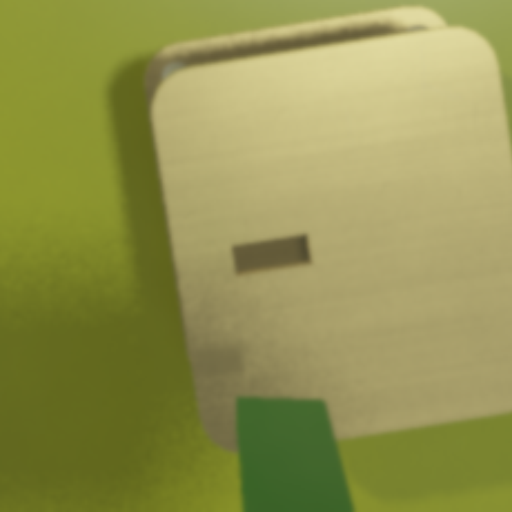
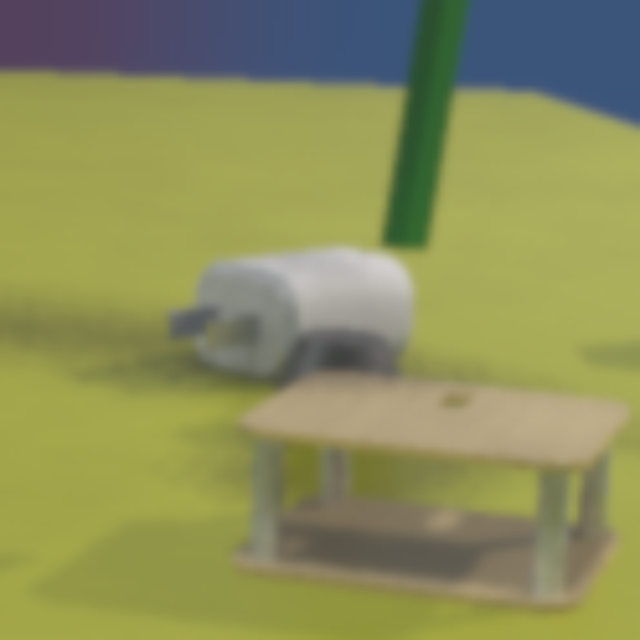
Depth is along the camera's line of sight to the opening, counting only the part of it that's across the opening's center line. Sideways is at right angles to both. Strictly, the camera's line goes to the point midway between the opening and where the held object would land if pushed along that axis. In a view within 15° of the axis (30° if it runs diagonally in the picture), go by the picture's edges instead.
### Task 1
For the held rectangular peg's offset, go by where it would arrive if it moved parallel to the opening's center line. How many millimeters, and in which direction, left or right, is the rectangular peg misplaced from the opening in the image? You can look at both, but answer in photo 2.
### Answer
10.4 mm, left
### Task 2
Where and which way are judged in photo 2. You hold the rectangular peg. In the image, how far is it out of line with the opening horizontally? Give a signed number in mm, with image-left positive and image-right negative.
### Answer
+10.4 mm
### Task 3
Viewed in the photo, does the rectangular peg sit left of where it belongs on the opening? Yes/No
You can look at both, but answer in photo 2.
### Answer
Yes
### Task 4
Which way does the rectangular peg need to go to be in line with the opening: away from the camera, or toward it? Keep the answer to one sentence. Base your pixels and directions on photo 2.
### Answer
It needs to go toward the camera.
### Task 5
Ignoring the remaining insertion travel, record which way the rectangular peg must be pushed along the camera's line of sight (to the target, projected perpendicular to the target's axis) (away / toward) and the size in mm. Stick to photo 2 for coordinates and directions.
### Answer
Toward, 6.9 mm
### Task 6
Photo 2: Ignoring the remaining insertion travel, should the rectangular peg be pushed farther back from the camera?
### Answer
No.
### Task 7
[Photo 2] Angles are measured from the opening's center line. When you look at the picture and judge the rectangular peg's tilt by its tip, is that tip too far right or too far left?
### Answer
The tip is too far left.
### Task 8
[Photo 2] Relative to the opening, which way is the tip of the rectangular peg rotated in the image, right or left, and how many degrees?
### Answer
Left, 6 degrees
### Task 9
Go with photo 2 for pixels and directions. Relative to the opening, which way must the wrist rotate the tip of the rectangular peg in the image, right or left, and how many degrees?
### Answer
Right, 6 degrees
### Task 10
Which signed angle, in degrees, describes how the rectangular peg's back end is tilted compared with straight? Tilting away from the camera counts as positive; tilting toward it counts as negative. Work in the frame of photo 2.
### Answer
+3°
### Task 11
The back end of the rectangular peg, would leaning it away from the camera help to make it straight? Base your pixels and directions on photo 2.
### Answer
No
